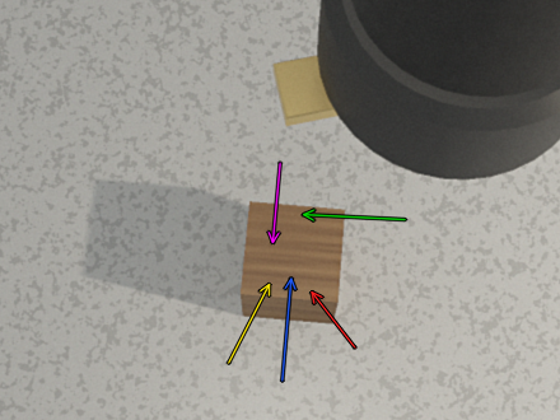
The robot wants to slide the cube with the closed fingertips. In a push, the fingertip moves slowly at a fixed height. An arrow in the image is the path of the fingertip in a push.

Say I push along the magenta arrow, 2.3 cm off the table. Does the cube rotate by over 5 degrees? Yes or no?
Yes
